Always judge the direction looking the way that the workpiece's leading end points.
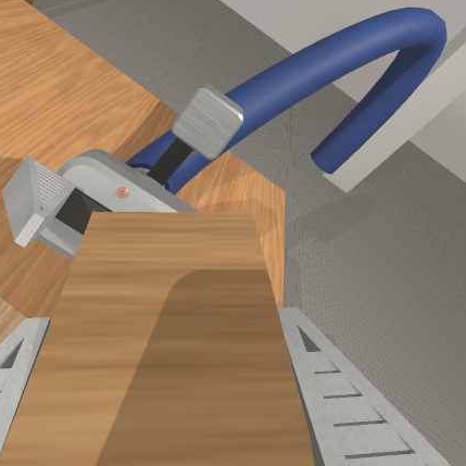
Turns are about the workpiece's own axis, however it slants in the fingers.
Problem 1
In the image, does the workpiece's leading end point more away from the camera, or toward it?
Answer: away

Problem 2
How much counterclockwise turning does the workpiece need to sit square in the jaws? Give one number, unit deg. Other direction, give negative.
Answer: 0.0
